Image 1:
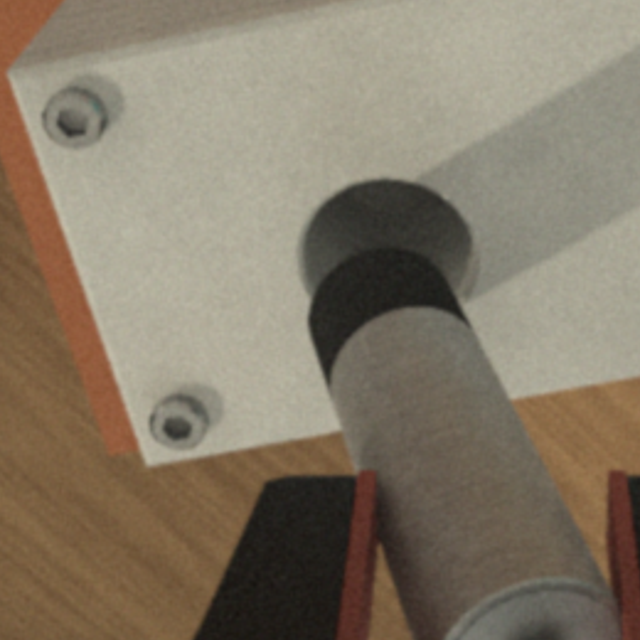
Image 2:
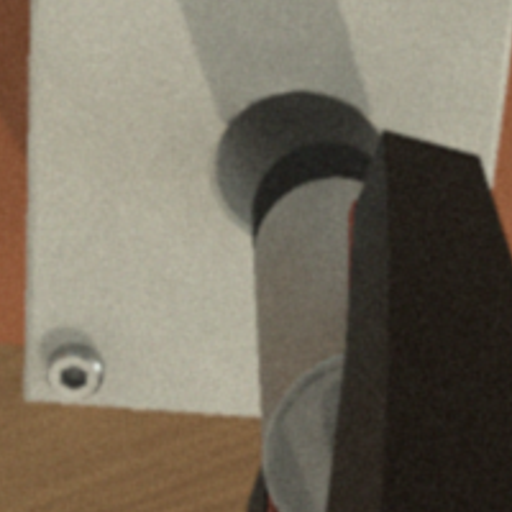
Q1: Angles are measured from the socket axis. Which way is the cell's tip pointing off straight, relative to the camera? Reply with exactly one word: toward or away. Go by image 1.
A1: away
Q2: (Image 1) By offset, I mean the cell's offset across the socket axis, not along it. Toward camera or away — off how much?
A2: 2.9 mm away from the camera.
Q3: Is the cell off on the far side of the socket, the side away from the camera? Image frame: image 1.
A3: Yes
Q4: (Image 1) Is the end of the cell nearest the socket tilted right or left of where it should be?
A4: left
